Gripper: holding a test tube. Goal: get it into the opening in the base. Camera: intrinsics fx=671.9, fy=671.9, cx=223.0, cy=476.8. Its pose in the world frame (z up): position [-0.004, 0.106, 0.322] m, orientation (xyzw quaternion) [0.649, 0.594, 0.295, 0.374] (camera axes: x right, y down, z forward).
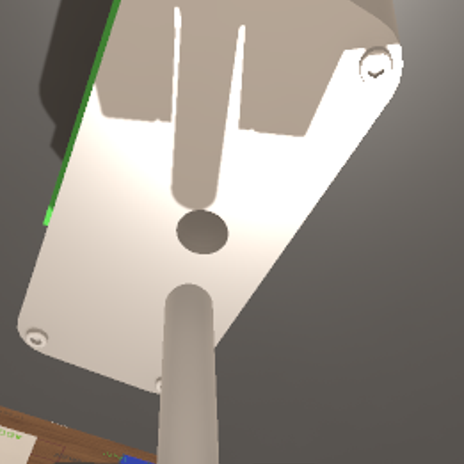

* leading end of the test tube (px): [188, 302]
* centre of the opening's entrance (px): [202, 232]
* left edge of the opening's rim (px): [176, 228]
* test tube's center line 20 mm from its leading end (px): [188, 370]
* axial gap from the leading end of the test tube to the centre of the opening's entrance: 23.8 mm
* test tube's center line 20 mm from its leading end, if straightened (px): [178, 386]
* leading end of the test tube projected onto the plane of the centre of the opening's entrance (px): [199, 220]
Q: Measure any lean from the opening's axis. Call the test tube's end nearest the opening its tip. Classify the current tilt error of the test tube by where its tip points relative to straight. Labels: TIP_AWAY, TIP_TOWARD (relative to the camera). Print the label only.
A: TIP_AWAY
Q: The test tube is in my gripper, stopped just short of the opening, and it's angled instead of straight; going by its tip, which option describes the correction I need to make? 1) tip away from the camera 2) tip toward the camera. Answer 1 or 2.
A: 2
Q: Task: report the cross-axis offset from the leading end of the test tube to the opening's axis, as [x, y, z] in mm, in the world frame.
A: [2.9, 0.1, 0.0]
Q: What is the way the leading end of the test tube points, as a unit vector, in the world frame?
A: [0.17, -0.12, -0.98]
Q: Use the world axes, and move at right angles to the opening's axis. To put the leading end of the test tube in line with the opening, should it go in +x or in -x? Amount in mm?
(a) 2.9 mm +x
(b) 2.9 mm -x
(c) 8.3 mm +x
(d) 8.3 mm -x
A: a
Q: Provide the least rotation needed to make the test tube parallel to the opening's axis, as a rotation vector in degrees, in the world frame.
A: [7, 10, 0]
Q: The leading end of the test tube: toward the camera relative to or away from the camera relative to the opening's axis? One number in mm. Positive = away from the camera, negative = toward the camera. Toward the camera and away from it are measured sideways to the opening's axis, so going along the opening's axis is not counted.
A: -2.8
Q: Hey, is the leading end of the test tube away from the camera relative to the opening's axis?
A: no
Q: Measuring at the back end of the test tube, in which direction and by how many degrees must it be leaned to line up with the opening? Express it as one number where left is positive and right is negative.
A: +3.9°
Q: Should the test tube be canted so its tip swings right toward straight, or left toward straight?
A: Right
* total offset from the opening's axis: 2.9 mm
